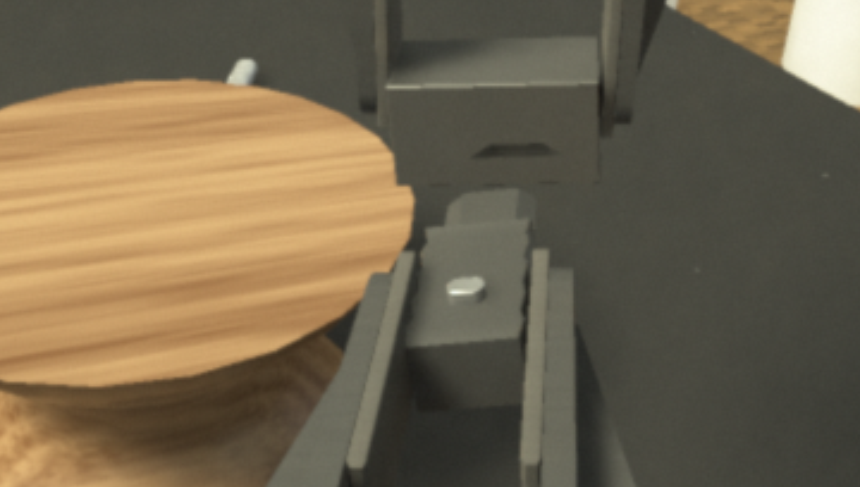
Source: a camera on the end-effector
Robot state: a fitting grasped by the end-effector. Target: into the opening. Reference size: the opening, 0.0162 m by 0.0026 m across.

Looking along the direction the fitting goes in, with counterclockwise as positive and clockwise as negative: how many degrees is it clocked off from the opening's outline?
5°
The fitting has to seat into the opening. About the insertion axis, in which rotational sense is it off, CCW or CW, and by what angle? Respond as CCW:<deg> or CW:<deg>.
CCW:5
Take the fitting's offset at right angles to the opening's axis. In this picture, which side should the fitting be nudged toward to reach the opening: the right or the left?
It should be nudged toward the right.
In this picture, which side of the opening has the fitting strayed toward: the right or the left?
It has strayed toward the left.
